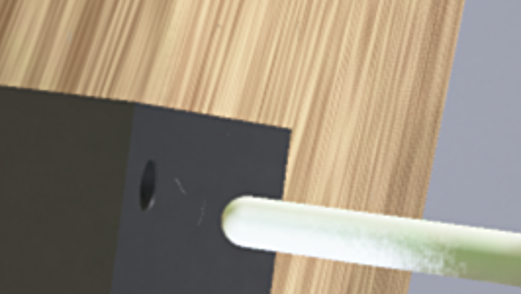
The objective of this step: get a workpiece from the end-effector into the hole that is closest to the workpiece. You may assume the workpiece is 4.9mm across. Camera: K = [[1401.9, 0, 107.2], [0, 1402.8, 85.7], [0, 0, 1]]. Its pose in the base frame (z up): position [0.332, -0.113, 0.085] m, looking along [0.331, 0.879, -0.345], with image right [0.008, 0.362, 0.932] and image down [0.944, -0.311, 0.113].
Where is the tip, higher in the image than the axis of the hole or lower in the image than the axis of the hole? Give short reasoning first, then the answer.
Tip at (223, 218), hole at (149, 185)
Gap along the axis ≈ 9.4 mm
Pushed straight in, it lands at (135, 204)
Its miss has a component of 21.2 px down in the image
Scale that way ≈ 9.64 px/mm
Offset = 21.2 / 9.64 = 2.2 mm
So: lower
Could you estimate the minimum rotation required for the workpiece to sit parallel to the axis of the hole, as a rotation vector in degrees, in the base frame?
[2, 0, 0]
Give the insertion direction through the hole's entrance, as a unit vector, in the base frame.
[0.00, 0.00, -1.00]
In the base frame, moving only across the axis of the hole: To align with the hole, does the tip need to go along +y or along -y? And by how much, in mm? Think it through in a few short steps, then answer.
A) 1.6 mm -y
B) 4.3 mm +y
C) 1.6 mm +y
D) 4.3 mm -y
Move down in the image ≈ -2.2 mm, along [0.91, -0.42, 0.00]
Move farther from the camera ≈ 3.7 mm, along [0.42, 0.91, 0.00]
y: -2.2 × -0.42 + 3.7 × 0.91 = 4.3 mm
So: B
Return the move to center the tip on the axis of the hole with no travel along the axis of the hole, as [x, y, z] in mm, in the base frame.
[-0.4, 4.3, 0.0]
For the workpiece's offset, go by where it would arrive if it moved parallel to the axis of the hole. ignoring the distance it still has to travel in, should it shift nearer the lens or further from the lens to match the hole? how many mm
further from the lens, 3.7 mm
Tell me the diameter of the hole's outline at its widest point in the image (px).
51 px
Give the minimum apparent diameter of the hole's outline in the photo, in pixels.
16 px
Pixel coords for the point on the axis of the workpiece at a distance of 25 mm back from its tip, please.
(478, 254)
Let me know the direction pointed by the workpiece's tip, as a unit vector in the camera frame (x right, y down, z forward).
[-0.94, -0.11, 0.31]
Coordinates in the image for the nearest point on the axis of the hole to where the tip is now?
(235, 198)
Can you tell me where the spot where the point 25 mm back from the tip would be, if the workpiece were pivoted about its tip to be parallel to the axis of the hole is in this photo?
(477, 256)
